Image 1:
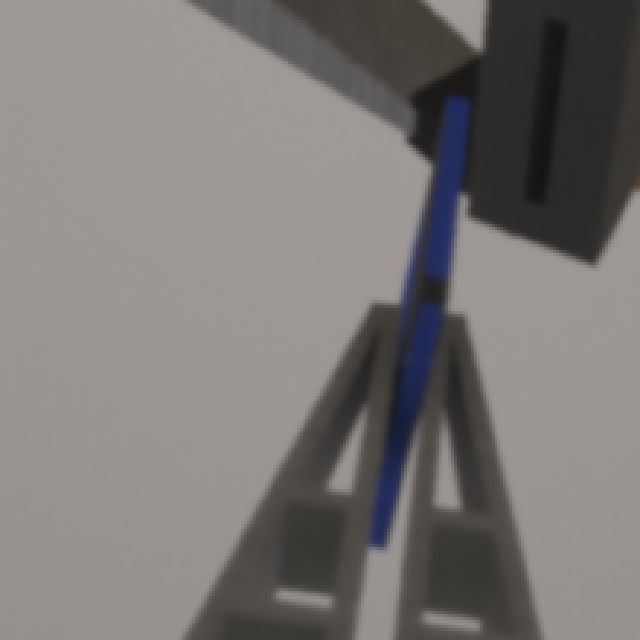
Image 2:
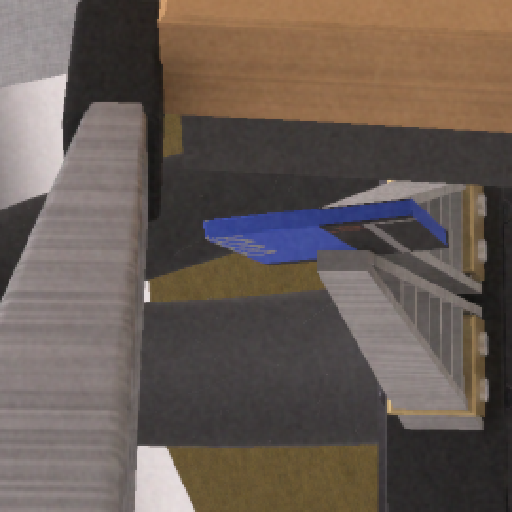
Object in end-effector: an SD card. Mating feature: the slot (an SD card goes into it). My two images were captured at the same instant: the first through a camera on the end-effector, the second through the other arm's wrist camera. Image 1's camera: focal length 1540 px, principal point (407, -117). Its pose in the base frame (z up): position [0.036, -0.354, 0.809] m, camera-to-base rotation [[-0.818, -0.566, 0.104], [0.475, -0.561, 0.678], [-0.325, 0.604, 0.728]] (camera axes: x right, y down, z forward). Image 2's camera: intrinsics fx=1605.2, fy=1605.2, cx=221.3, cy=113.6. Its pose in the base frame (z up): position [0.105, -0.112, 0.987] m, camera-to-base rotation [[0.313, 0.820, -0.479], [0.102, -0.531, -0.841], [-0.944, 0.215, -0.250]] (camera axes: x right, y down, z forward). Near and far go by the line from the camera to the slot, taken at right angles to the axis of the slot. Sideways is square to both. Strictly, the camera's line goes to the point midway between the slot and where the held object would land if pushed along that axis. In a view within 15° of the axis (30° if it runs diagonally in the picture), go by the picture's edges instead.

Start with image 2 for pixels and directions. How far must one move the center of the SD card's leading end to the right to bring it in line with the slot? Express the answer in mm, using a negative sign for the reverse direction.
4
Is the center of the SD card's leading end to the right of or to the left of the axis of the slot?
left
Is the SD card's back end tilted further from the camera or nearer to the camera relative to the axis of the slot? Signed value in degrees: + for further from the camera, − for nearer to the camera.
21
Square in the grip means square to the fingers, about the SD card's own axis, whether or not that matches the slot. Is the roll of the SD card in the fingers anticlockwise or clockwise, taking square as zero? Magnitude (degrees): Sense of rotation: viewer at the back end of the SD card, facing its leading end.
5 degrees clockwise
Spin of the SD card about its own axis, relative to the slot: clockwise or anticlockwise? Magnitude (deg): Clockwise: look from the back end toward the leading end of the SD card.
5 degrees clockwise
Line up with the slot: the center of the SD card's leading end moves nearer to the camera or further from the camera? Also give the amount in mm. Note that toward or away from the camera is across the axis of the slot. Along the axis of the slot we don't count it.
7 mm further
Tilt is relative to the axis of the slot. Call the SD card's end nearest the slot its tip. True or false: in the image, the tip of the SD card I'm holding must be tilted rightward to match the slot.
True
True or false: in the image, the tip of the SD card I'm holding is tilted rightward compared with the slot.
False
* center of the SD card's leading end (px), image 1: (433, 205)
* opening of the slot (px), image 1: (544, 115)
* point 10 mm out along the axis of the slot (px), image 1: (505, 180)
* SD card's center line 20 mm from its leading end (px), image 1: (416, 334)
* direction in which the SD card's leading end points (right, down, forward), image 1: [0.09, -0.35, 0.93]
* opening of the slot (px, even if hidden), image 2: (358, 119)
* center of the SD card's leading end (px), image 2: (306, 218)
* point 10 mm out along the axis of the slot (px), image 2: (351, 164)
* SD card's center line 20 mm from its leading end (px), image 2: (340, 239)
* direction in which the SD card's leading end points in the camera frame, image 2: [-0.26, -0.19, -0.95]
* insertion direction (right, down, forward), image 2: [0.00, -0.50, -0.86]
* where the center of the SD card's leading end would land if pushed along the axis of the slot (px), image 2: (311, 168)
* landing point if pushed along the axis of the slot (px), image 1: (482, 130)
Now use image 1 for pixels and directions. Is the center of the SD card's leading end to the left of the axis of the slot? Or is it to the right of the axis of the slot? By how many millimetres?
4 mm left
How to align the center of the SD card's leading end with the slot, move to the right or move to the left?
right
